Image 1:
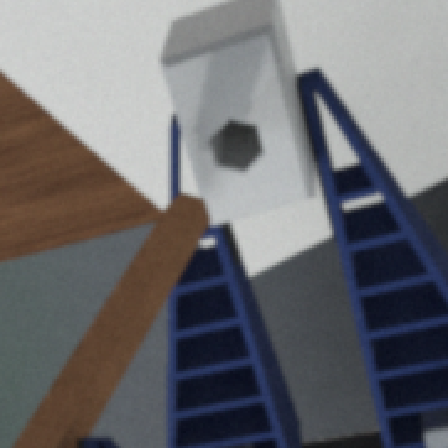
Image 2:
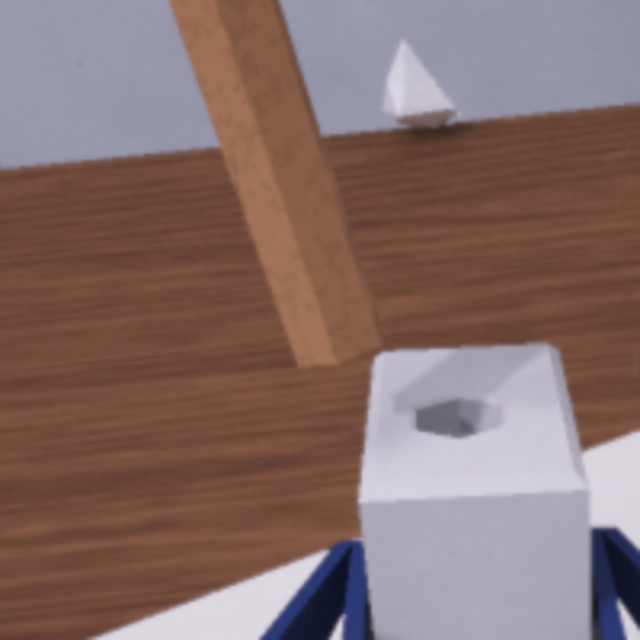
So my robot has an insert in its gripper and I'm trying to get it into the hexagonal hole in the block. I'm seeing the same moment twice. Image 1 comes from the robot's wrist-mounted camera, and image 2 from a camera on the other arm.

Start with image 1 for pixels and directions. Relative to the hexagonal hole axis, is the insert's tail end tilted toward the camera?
No
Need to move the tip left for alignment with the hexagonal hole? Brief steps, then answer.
Tip at (188, 213), hexagonal hole at (236, 146)
Gap along the axis ≈ 9.2 mm
Pushed straight in, it lands at (193, 190)
Its miss has a component of 36.3 px left
Scale that way ≈ 5.68 px/mm
Offset = 36.3 / 5.68 = 6.4 mm
=> No
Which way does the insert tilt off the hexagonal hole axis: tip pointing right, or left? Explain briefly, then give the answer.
Tip at (188, 213)
50 mm back along its center line: (85, 384)
If it were straight, that would be at (157, 382)
The difference has a component of 71.5 px left
At about 7.28 px/mm, that's 71.5 / 7.28 = 9.8 mm
Its tail end leans asin(9.8 / 50) = 11° that way, so its tip points right
=> Right
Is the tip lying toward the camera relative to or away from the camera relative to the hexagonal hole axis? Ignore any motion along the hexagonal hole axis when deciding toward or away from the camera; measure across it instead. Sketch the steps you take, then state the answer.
Image 1: tip at (188, 213), hexagonal hole at (236, 146)
Image 2: tip at (340, 347), hexagonal hole at (459, 414)
Let g be the gap along the axis, d the offset away from image 1's camera, and s the offset to the right in image 1
s ≈ -6.4 mm
In image 1 it looks 11.5 mm out along the axis: 0.38 g + 0.92 d + 0.04 s = 11.5
In image 2 it looks 6.2 mm out along the axis: 0.91 g - 0.37 d - 0.17 s = 6.2
Solving: g = 9.3 mm, d = 9.0 mm
=> Away
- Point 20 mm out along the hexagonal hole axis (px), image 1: (230, 197)
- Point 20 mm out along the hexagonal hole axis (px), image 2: (445, 195)
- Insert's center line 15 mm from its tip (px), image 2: (281, 169)
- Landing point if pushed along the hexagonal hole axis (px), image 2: (352, 446)
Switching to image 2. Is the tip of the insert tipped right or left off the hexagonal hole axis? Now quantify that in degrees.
Right, 12°
